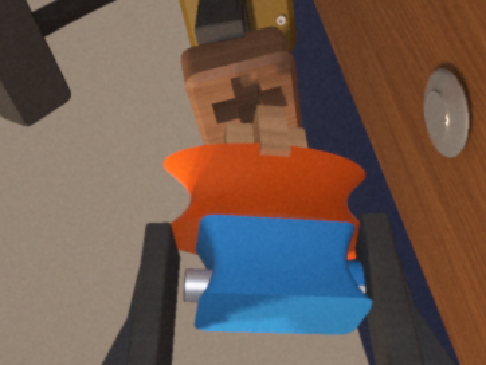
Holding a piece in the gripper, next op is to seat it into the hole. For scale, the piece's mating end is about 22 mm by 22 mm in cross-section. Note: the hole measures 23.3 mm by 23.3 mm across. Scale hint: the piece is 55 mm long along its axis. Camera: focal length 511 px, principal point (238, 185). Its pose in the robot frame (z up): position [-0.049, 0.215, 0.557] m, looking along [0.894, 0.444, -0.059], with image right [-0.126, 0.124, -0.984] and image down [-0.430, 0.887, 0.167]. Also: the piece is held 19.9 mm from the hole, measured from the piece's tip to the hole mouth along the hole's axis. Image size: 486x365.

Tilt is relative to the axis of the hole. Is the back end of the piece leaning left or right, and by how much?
Left, 8°
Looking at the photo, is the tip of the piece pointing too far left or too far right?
It's pointing too far right.
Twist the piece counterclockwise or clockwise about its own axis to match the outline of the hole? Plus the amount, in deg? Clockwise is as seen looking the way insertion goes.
19 degrees counterclockwise
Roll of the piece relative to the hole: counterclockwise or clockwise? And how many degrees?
19 degrees clockwise
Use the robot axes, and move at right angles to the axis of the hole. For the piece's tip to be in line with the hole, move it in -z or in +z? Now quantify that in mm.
0.2 mm -z
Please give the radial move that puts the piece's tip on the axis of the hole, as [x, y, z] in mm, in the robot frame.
[2.1, 5.0, -0.2]
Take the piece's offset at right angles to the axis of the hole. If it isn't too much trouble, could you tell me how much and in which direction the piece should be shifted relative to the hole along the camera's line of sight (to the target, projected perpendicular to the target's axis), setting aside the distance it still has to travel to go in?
5.4 mm away from the camera
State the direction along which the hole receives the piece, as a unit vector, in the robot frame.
[0.93, -0.38, 0.02]
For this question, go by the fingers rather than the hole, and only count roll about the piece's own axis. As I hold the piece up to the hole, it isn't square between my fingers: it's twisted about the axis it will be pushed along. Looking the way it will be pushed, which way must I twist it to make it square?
Counterclockwise
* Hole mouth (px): (250, 104)
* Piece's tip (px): (263, 134)
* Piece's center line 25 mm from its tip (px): (270, 203)
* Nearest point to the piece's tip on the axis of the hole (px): (264, 148)
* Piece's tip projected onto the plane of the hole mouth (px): (249, 91)
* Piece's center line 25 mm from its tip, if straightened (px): (284, 201)
